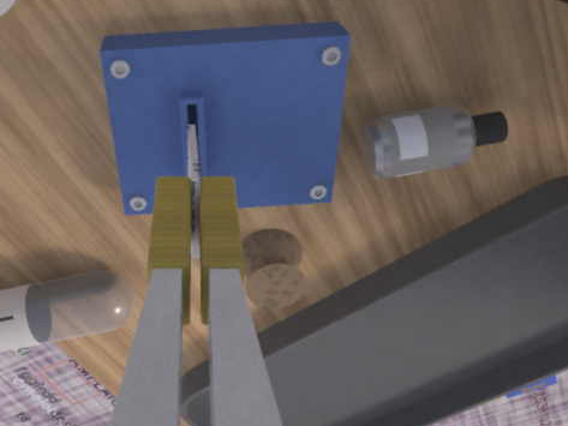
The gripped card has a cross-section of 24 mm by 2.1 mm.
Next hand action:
Turn the gripped card 3 deg counterclockwise, as seen from its tail end. Shift the gripped card 1.2 mm right. Then slide it straight in.
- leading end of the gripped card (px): [191, 161]
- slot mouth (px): [194, 141]
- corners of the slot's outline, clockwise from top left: [187, 105], [196, 104], [200, 175], [191, 175]
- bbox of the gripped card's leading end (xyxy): [187, 124, 194, 195]
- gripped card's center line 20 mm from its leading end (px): [194, 196]
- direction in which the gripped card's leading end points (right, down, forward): [-0.04, -0.57, 0.82]
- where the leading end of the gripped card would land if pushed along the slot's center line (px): [190, 141]
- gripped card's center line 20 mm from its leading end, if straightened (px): [193, 197]
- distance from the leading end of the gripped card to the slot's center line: 1.3 mm
